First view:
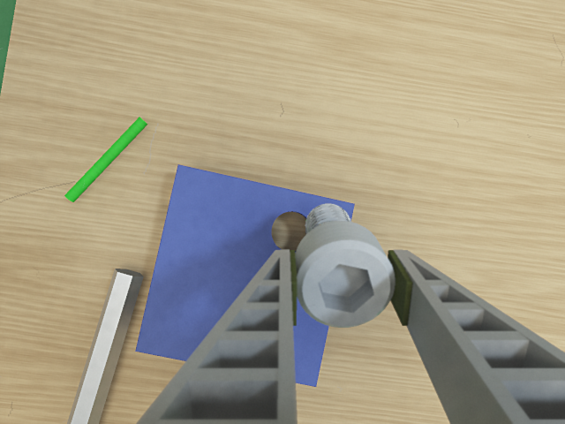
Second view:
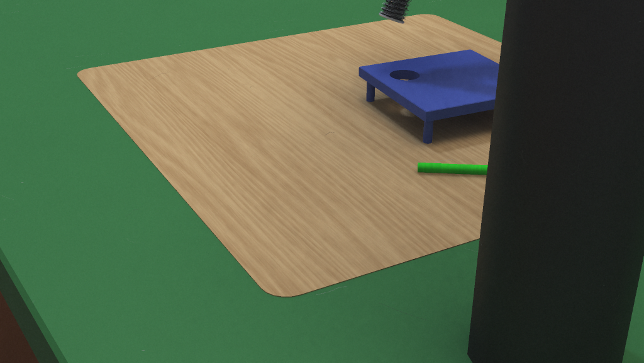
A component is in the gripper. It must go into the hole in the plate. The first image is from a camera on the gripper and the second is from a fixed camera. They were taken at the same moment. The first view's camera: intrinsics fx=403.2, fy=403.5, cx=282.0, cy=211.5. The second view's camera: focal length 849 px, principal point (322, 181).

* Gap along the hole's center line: 31.4 mm
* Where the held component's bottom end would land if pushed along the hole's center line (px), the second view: (389, 71)
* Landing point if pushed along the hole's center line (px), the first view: (314, 223)
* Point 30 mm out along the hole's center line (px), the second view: (407, 24)

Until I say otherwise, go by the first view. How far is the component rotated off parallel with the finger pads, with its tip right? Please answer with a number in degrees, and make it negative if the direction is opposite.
0
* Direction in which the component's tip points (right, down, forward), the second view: [-0.32, 0.91, 0.27]

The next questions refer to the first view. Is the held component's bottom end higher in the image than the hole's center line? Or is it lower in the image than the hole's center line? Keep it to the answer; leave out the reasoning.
Higher

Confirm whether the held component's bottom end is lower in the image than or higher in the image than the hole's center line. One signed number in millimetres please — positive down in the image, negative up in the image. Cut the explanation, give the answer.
-3.4

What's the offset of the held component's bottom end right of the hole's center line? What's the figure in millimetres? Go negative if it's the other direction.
+9.8

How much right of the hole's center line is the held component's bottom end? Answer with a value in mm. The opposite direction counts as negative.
+9.8
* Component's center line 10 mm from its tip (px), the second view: (397, 2)

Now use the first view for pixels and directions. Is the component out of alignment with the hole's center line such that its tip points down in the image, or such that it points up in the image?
Up

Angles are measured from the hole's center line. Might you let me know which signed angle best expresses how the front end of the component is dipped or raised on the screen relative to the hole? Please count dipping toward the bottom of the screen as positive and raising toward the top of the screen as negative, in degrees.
-21°
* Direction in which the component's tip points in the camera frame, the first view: [0.00, -0.33, 0.94]
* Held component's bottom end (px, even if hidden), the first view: (327, 224)
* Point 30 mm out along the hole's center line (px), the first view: (298, 233)
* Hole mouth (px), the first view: (291, 231)
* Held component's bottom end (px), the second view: (391, 19)

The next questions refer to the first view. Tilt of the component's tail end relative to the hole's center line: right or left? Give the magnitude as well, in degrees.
Left, 3 degrees

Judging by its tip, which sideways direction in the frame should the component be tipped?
Left
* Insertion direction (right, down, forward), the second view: [0.00, 0.89, 0.46]
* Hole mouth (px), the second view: (404, 74)

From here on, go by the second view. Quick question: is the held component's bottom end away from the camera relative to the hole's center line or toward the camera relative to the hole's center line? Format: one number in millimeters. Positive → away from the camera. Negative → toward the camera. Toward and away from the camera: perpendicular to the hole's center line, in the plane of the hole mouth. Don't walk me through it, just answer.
+4.9

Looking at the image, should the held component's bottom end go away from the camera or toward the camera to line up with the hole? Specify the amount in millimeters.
Toward, 4.9 mm
